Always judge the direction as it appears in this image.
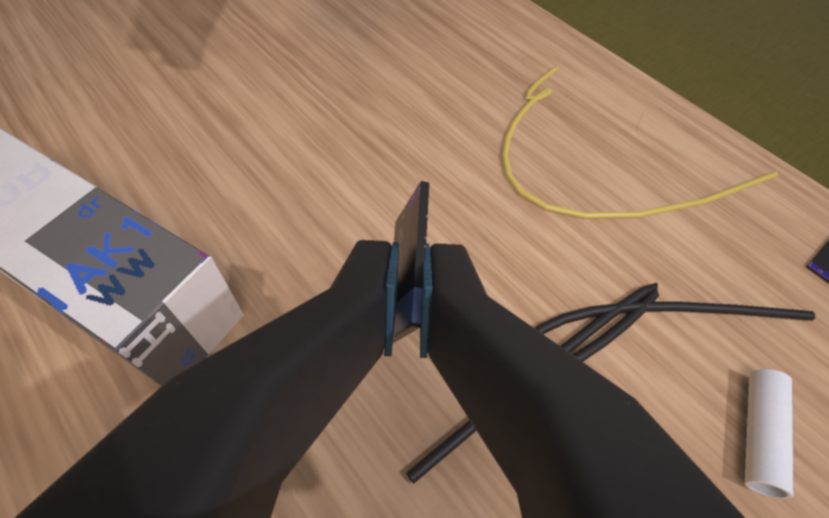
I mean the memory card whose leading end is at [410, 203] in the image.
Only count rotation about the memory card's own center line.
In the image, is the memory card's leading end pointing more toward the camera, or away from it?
away

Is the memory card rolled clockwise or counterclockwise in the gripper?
clockwise
